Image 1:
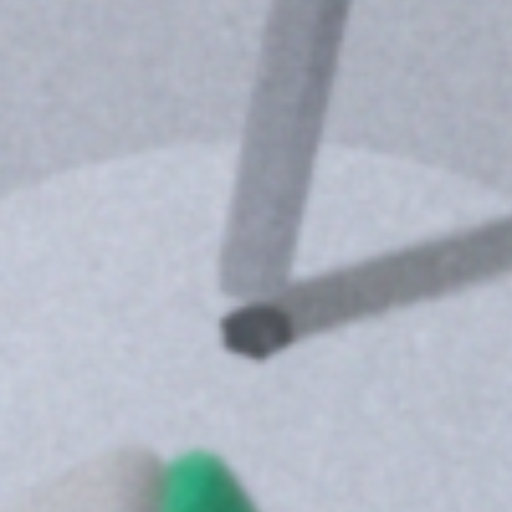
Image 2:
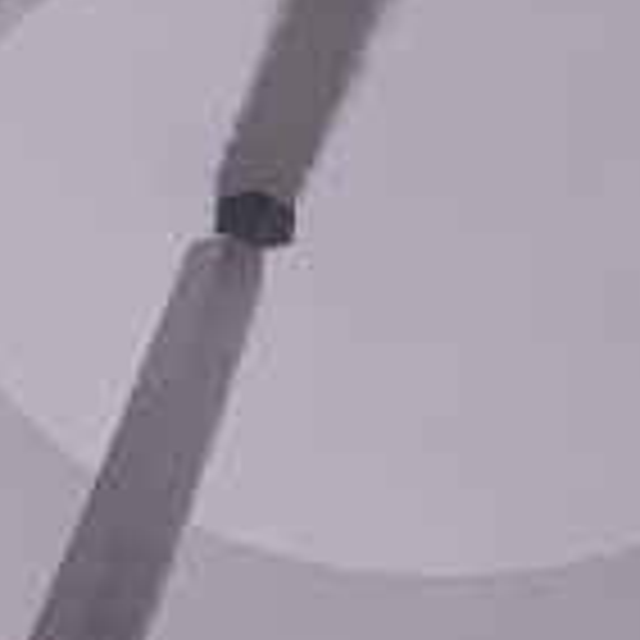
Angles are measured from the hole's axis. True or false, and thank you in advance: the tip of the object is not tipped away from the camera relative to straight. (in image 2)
False
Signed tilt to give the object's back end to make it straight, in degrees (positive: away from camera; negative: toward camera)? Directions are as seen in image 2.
+12°
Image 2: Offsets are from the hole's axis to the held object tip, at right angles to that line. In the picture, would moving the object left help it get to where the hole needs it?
No
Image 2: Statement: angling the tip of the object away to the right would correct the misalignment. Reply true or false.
false
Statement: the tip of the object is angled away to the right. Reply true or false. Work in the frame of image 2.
true
